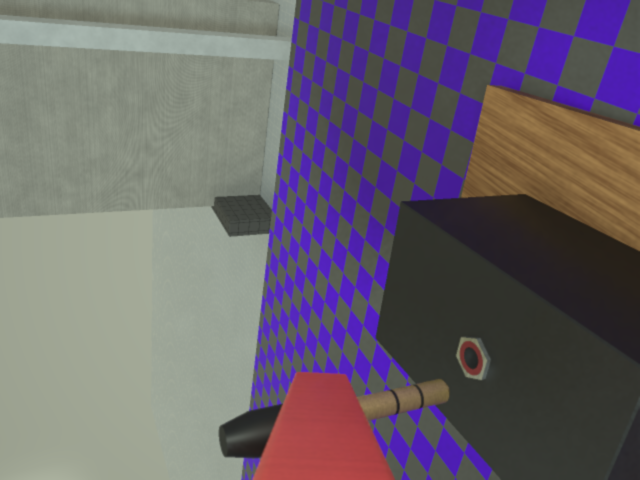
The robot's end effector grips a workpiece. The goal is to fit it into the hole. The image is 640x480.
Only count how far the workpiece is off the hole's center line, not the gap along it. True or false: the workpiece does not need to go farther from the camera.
False

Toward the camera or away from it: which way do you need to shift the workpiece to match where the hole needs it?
Away

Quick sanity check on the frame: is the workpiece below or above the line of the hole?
Below

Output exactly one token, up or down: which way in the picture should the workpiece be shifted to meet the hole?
up
